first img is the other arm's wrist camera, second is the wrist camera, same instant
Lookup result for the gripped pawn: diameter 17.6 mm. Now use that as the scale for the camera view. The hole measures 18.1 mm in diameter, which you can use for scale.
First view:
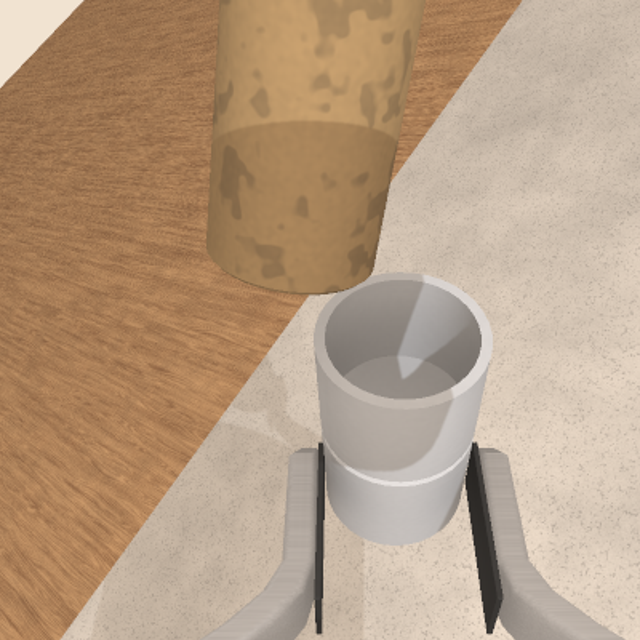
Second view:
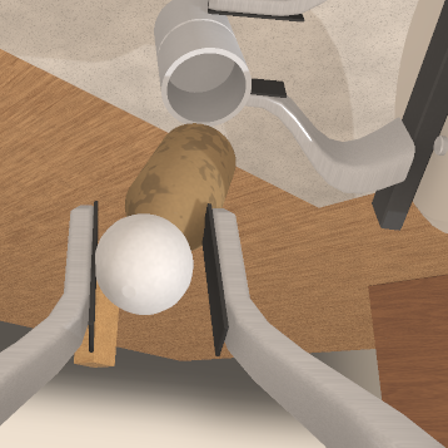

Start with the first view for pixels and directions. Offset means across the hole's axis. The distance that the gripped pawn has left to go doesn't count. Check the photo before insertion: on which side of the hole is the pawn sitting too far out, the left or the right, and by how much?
The left, 12.1 mm
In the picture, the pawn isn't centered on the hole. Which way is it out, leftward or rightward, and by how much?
Leftward, 12.1 mm
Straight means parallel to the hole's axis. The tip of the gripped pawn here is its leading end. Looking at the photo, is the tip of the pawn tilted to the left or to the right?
To the left.
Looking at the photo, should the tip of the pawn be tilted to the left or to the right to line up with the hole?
To the right.
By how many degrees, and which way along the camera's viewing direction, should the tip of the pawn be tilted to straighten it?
19° away from the camera
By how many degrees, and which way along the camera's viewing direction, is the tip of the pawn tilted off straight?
19° toward the camera
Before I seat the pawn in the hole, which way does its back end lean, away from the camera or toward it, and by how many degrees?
Away from the camera, by 19 degrees.
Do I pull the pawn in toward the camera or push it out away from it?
Pull it in toward the camera, 2.0 mm.
